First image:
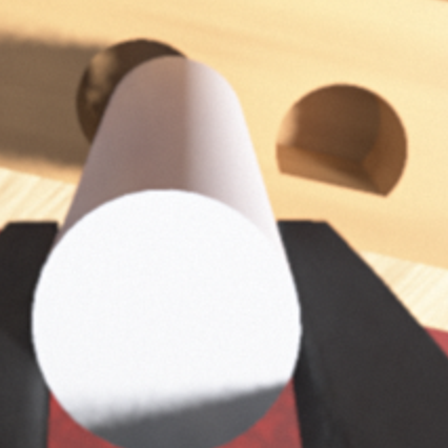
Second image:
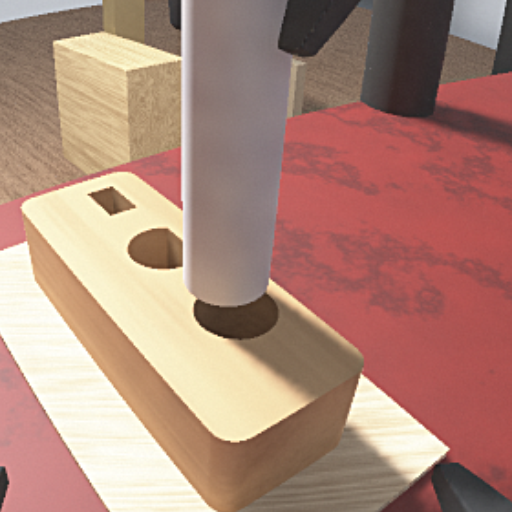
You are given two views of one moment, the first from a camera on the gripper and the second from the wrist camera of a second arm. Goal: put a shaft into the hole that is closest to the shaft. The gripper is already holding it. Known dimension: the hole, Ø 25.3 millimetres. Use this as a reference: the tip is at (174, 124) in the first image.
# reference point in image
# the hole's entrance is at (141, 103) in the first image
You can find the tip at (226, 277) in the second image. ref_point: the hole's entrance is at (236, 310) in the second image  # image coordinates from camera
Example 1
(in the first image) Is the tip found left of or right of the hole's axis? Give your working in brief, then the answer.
Tip at (174, 124), hole at (141, 103)
Gap along the axis ≈ 7.7 mm
Pushed straight in, it lands at (173, 115)
Its miss has a component of 32.0 px right
Scale that way ≈ 5.22 px/mm
Offset = 32.0 / 5.22 = 6.1 mm
So: Right
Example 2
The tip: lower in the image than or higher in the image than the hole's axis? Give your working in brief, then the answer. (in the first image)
Tip at (174, 124), hole at (141, 103)
Gap along the axis ≈ 7.7 mm
Pushed straight in, it lands at (173, 115)
Its miss has a component of 11.2 px down in the image
Scale that way ≈ 5.18 px/mm
Offset = 11.2 / 5.18 = 2.2 mm
So: Lower
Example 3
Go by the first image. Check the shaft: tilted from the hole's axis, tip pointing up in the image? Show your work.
Tip at (174, 124)
50 mm back along its center line: (171, 196)
If it were straight, that would be at (181, 212)
The difference has a component of 15.8 px up in the image
At about 7.21 px/mm, that's 15.8 / 7.21 = 2.2 mm
Its tail end leans asin(2.2 / 50) = 3° that way, so its tip points down in the image
So: No
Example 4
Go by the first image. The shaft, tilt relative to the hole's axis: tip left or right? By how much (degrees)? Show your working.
Tip at (174, 124)
50 mm back along its center line: (171, 196)
If it were straight, that would be at (181, 212)
The difference has a component of 10.7 px left
At about 7.29 px/mm, that's 10.7 / 7.29 = 1.5 mm
Its tail end leans asin(1.5 / 50) = 2° that way, so its tip points right
So: Right, 2°
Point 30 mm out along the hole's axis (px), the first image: (139, 144)
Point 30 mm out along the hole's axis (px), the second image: (242, 222)
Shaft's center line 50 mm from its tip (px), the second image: (234, 119)
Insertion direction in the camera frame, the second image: [-0.03, 0.76, 0.65]
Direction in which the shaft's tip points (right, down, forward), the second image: [-0.02, 0.73, 0.69]
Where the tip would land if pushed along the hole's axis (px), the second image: (225, 297)
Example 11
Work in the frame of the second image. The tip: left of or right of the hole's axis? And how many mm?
Left, 3.5 mm
